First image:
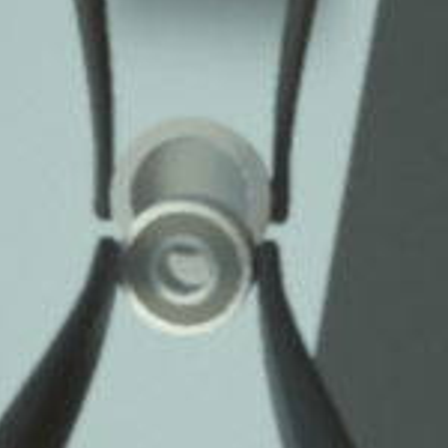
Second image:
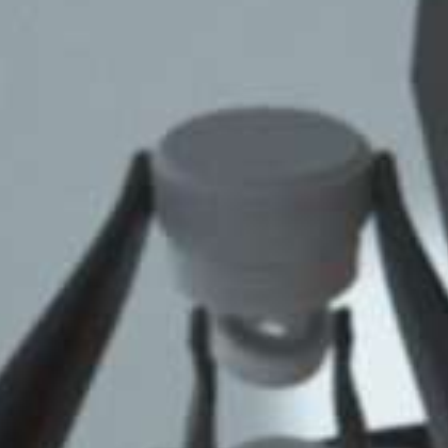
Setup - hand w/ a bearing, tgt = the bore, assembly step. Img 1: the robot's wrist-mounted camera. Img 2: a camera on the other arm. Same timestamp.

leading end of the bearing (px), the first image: [192, 259]
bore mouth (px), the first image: [190, 195]
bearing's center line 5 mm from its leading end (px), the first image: [187, 265]
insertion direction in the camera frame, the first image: [0.01, -0.01, 1.00]
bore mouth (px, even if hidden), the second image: [264, 265]
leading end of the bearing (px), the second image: [275, 314]
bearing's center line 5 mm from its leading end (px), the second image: [271, 331]
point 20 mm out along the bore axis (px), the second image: [266, 358]
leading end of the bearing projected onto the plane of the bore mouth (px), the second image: [274, 230]
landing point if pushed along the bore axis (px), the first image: [195, 259]
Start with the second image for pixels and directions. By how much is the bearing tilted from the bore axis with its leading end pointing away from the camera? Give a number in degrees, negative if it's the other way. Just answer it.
-13.6
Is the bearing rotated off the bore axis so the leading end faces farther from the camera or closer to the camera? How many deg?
closer, 13.6°
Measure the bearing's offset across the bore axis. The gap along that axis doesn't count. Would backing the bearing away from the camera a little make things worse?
Yes
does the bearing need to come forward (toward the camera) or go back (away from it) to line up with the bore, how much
forward, 13.5 mm
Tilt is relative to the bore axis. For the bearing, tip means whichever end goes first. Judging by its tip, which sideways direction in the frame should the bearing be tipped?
Left
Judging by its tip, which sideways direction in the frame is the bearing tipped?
Right
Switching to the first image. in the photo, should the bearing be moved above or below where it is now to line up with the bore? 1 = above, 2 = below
1
